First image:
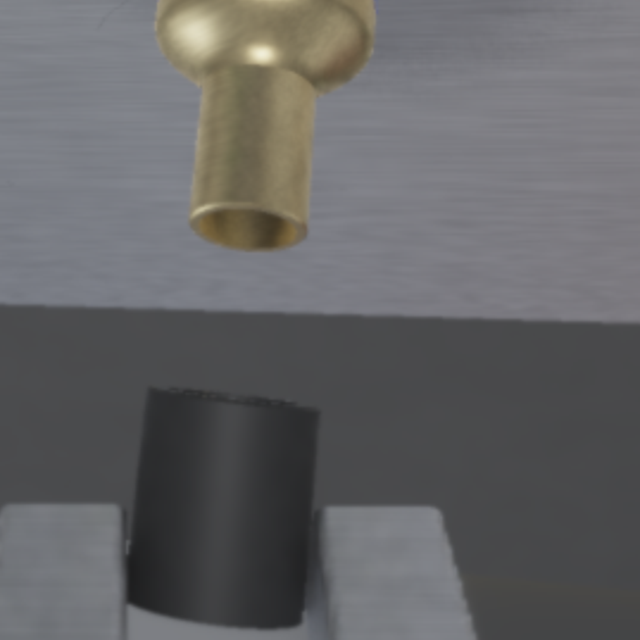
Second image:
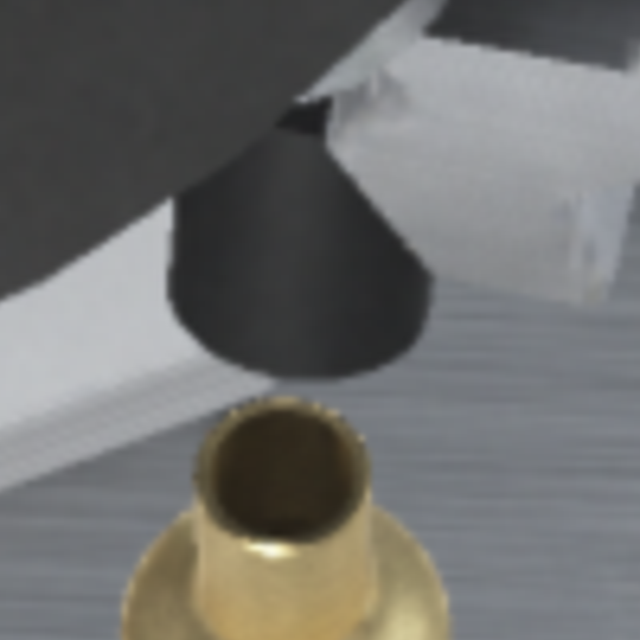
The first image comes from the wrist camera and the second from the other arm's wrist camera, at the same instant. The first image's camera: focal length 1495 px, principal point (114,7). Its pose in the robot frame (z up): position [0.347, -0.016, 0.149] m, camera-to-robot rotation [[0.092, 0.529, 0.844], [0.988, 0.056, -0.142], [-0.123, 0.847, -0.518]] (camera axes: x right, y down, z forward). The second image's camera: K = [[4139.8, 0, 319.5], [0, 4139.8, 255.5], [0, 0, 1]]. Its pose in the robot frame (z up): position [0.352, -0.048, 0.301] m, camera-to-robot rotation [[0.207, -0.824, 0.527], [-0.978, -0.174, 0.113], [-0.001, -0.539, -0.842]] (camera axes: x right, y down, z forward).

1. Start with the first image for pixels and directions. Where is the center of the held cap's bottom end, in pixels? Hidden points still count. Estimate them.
(233,396)
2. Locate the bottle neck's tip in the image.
(247,229)
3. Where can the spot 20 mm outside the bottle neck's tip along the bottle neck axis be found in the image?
(227,467)
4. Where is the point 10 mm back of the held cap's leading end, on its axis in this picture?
(220,523)
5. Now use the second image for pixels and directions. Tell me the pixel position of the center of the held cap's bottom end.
(297,298)
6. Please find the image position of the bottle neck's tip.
(282,472)
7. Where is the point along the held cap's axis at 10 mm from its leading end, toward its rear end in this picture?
(315,152)
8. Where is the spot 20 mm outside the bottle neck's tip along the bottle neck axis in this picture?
(279,283)
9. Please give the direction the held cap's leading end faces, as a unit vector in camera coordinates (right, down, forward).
[-0.10, 0.77, 0.63]
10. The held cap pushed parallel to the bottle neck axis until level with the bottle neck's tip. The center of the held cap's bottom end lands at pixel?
(298,423)
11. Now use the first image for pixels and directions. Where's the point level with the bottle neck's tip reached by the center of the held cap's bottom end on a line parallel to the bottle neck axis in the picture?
(245,245)
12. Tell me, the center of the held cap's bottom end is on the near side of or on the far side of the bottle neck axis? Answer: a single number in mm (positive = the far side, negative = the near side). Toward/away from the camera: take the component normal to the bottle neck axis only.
3
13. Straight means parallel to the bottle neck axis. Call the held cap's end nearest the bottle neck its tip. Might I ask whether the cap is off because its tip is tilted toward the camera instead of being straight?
Yes
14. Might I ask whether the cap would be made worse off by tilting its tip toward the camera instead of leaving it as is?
Yes
